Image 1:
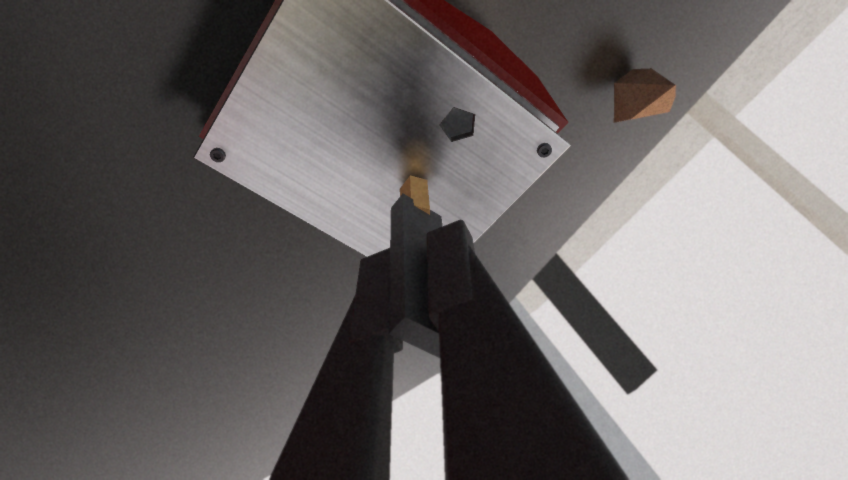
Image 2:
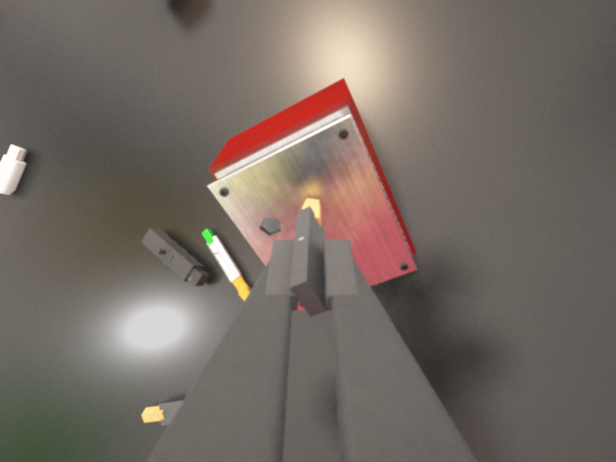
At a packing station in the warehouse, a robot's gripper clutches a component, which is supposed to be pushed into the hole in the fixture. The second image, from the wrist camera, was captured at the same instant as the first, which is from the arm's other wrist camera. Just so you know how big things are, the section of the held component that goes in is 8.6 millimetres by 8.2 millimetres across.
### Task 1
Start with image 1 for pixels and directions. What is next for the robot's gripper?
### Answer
Move the component 14.7 mm right and 17.5 mm towards the camera. Then slide it straight in.
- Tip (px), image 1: (414, 187)
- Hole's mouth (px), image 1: (458, 124)
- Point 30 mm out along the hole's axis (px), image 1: (469, 175)
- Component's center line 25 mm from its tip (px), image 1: (417, 236)
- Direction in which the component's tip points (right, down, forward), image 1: [-0.03, -0.58, 0.81]
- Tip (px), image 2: (312, 206)
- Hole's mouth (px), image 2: (270, 226)
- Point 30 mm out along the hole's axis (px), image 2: (261, 266)
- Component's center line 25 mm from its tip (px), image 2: (310, 235)
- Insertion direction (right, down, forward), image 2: [0.02, -0.55, 0.83]
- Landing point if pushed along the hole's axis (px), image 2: (312, 204)
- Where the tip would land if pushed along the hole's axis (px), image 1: (414, 185)
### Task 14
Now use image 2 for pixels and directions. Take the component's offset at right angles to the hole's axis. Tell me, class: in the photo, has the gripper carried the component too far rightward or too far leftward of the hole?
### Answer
It has carried it too far rightward.
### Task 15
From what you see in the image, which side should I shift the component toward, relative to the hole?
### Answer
The left
